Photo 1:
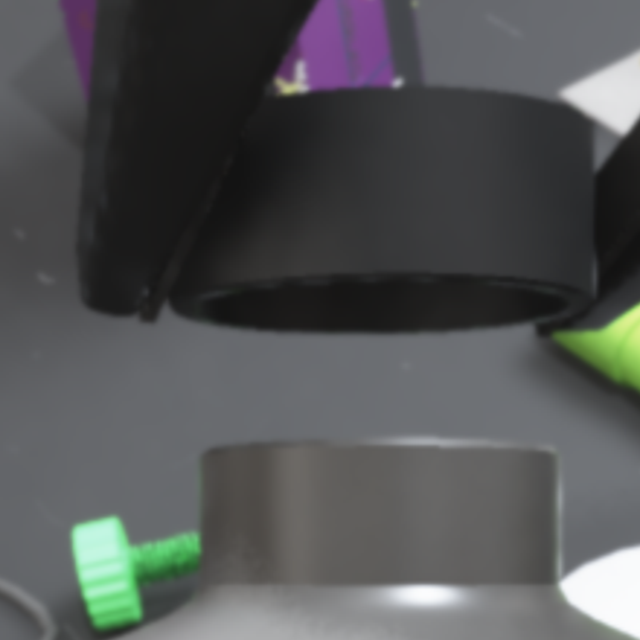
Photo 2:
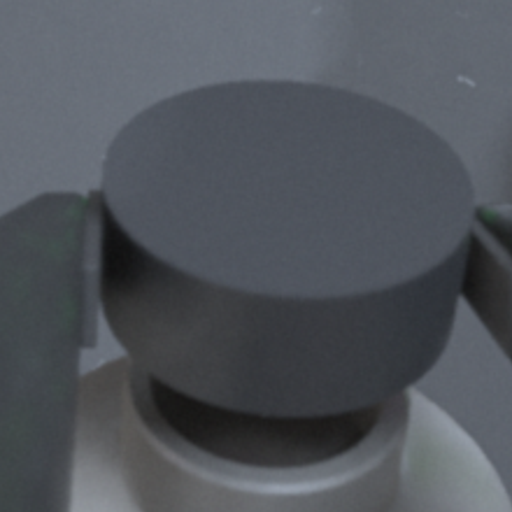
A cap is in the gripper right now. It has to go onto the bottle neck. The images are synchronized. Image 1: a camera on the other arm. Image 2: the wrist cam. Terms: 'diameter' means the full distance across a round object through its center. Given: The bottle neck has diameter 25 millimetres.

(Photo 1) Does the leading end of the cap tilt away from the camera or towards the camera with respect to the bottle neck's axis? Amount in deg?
0°
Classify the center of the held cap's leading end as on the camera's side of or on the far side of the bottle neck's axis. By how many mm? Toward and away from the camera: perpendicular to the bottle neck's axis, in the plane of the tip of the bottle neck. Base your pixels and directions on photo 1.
0 mm
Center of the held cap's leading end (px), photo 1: (378, 309)
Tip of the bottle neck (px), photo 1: (378, 450)
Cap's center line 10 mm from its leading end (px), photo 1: (378, 166)
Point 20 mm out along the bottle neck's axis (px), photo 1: (378, 163)
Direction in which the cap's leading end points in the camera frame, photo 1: [0.00, 1.00, 0.01]
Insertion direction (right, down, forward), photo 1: [0.00, 1.00, 0.01]
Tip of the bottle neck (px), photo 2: (266, 382)
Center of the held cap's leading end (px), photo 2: (275, 294)
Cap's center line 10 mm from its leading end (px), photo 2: (285, 197)
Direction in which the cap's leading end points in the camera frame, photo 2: [-0.03, 0.83, 0.55]
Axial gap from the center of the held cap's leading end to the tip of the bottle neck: 10 mm
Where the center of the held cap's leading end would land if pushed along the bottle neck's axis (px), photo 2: (266, 382)
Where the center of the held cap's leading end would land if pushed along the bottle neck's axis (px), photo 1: (378, 450)
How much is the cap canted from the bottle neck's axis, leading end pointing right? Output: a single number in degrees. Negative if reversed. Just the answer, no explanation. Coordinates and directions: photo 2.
0
